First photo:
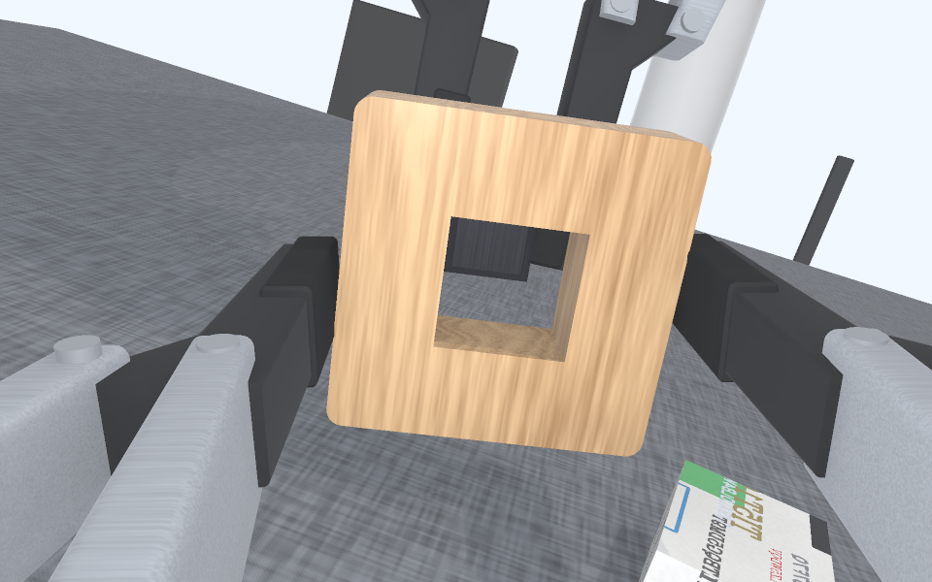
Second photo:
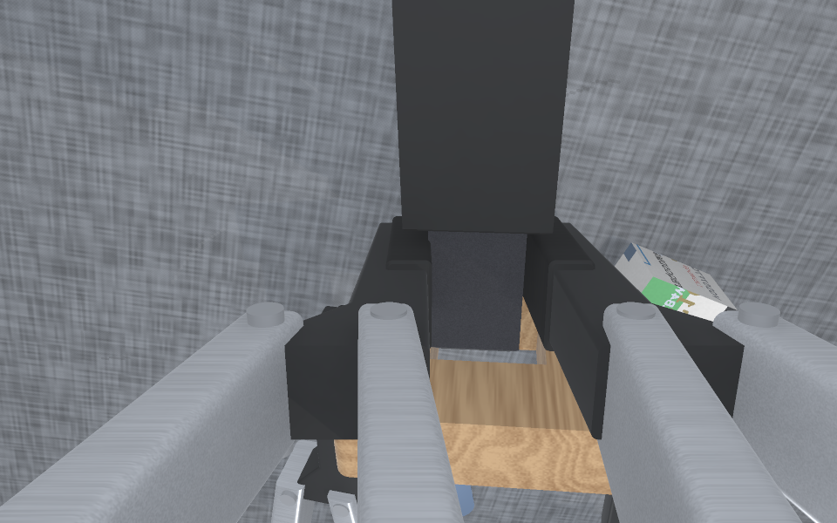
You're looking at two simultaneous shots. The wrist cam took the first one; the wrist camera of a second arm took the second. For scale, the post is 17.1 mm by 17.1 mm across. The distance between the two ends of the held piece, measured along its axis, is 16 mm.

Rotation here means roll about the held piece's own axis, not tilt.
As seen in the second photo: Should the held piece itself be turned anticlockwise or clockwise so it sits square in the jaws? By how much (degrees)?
8° clockwise
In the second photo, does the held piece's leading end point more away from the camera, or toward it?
toward
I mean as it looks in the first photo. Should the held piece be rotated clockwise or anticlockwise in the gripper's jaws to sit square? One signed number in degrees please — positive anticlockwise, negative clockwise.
8
